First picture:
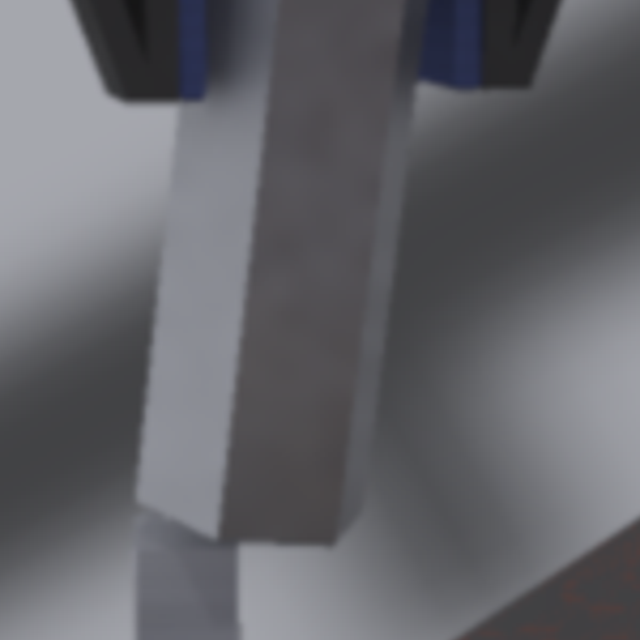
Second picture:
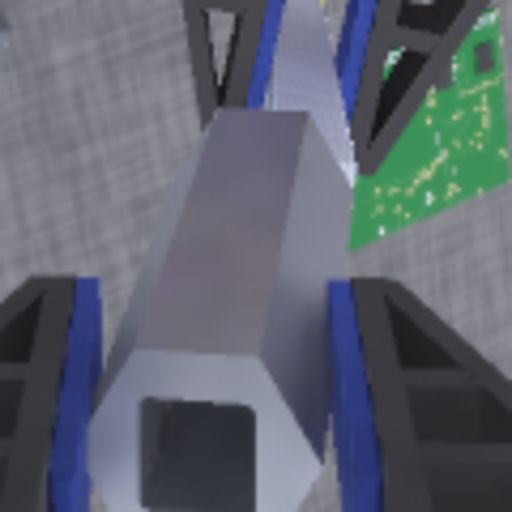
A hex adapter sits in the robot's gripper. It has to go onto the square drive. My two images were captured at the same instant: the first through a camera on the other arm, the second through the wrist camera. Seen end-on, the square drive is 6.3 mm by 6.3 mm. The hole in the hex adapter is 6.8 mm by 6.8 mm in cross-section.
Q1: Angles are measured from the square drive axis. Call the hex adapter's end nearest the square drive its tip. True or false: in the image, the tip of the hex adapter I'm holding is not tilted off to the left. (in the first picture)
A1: False
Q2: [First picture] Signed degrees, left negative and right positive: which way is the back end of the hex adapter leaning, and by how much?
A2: +7°
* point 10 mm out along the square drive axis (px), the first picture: [182, 372]
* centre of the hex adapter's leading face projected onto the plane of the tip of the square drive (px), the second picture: [263, 177]
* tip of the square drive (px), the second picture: [310, 194]
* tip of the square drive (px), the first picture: [185, 531]
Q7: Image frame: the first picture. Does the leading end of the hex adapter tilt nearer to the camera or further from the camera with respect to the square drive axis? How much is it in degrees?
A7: 0 deg
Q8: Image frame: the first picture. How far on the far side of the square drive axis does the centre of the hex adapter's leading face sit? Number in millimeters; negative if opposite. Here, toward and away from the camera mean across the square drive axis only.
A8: -1
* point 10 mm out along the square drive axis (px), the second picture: [317, 250]
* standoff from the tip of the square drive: 2 mm
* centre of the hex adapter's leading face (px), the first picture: [250, 510]
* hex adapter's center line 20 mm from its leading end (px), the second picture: [236, 294]
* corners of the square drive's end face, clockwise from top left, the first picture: [134, 515], [235, 514], [239, 548], [132, 549]
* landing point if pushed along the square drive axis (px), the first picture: [250, 534]
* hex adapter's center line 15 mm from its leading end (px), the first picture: [278, 269]
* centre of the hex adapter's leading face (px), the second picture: [263, 184]
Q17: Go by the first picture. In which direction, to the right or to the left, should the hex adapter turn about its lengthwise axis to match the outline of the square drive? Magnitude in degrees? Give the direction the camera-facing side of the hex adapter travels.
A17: 12 deg left
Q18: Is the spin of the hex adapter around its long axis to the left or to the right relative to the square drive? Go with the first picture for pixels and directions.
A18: right
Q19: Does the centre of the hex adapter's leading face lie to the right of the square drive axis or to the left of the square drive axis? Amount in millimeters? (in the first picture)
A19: 4 mm right
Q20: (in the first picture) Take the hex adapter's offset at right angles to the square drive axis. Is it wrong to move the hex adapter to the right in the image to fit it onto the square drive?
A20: Yes
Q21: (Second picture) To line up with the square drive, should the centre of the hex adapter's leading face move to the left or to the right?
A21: right
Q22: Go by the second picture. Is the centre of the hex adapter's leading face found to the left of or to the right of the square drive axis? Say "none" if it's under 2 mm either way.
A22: left
